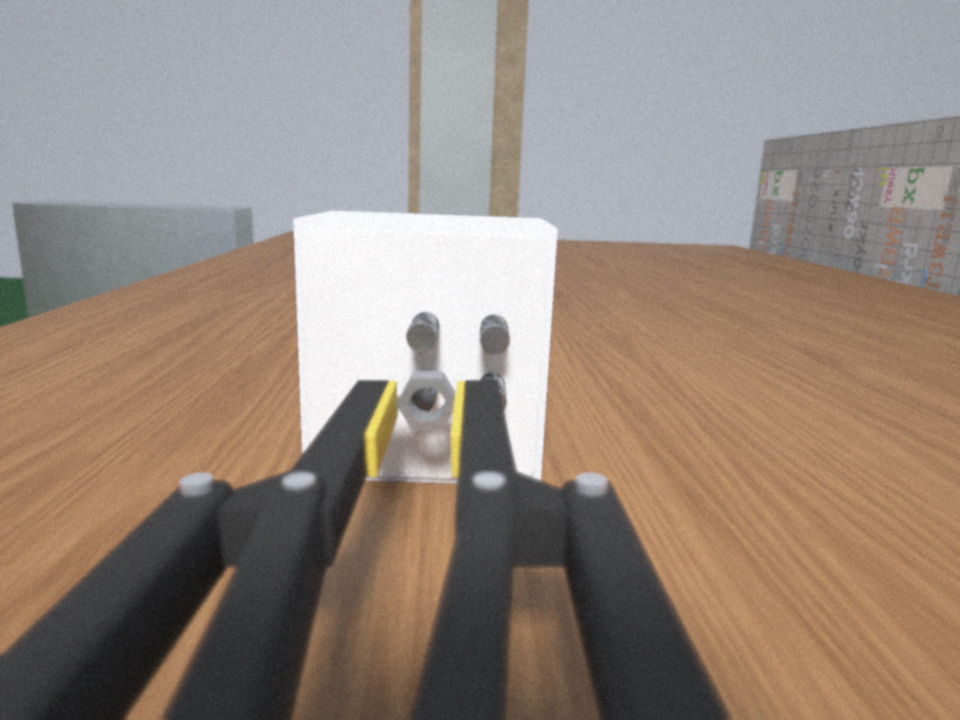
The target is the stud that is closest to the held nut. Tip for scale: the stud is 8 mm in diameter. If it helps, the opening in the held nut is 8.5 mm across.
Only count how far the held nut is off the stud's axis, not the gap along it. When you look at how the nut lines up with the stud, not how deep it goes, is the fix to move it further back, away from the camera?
Yes
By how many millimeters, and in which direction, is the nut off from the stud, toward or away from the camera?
4 mm toward the camera
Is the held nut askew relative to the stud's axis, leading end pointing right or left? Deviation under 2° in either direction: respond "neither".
neither
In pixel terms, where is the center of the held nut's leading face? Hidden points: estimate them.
[428, 395]
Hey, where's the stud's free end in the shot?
[420, 400]
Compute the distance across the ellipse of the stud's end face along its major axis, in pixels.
30
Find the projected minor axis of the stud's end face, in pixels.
28
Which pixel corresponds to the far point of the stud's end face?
[416, 414]
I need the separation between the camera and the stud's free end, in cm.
16.9 cm
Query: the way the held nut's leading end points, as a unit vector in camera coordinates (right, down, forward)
[-0.01, -0.26, 0.97]
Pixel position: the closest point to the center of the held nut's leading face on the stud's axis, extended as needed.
[418, 407]
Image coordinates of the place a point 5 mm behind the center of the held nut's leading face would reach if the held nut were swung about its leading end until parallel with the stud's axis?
[427, 402]
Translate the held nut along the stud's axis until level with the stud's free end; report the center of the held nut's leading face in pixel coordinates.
[430, 389]
